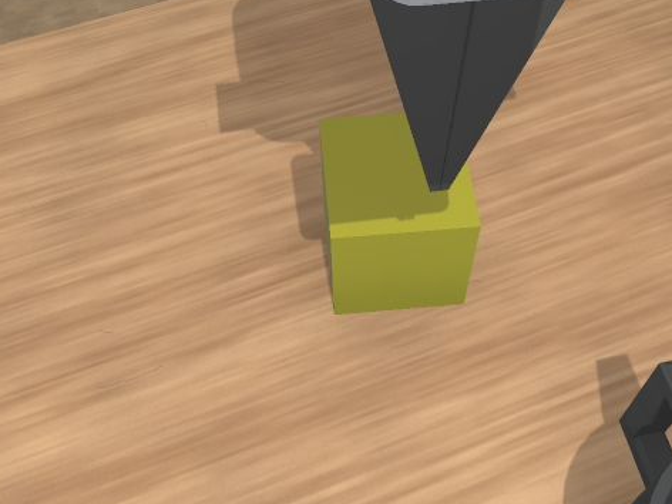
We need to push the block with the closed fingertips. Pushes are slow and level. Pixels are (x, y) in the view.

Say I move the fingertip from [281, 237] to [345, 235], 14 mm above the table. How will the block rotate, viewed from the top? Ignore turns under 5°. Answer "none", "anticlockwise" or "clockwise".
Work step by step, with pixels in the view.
In the view, it goes mostly right.
The center of mass is at [393, 214]. Projected to the push's height, it's at [392, 234].
The push's line passes through the center of mass.
Pushing right, through the center of mass, slides it with almost no turn.
Answer: none
